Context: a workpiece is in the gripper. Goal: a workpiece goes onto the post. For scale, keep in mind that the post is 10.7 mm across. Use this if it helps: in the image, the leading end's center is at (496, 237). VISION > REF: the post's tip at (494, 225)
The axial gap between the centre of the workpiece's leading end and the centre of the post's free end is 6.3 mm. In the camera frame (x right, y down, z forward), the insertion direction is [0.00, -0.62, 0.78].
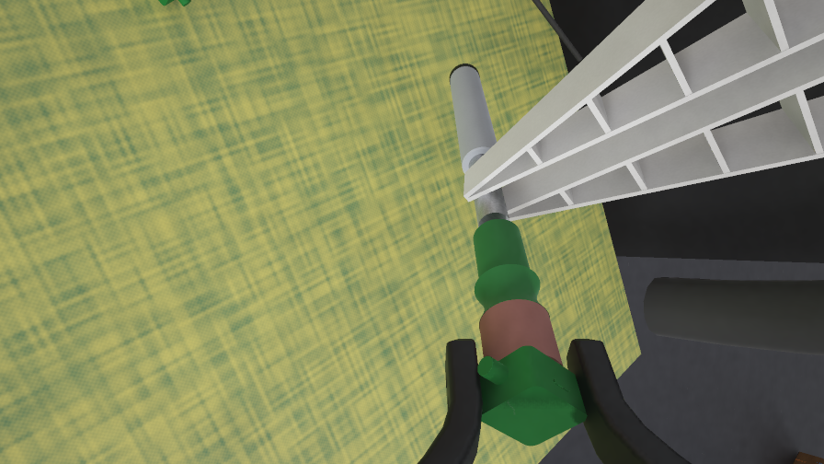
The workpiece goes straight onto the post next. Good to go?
Yes. It's lined up and straight, so push it straight on.
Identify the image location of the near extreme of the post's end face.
(491, 212)
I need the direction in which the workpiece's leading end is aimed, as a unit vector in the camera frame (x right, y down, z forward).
[0.00, -0.62, 0.78]
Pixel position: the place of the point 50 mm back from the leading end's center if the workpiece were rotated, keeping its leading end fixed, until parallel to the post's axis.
(522, 363)
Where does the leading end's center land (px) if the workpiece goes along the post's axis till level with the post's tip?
(494, 225)
